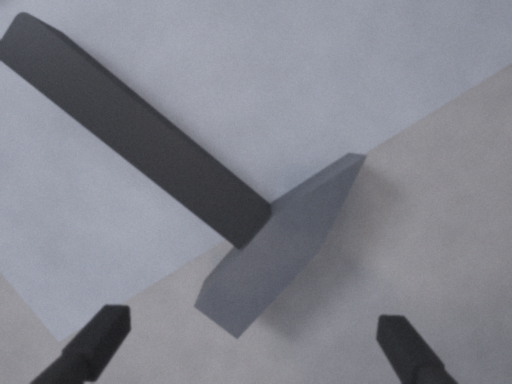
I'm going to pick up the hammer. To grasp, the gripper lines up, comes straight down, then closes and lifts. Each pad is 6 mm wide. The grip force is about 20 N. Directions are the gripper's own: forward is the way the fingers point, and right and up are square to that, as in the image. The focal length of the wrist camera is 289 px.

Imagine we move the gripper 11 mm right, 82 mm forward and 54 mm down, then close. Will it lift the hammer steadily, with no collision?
No.

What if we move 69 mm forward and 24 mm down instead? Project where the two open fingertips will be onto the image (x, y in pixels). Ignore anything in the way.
[188, 280] and [321, 285]

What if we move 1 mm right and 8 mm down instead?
[134, 343] and [375, 352]

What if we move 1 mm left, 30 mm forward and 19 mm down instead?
[162, 315] and [339, 321]

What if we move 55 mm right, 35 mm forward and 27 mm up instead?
[304, 210] and [488, 216]

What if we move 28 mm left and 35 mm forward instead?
[102, 263] and [275, 269]
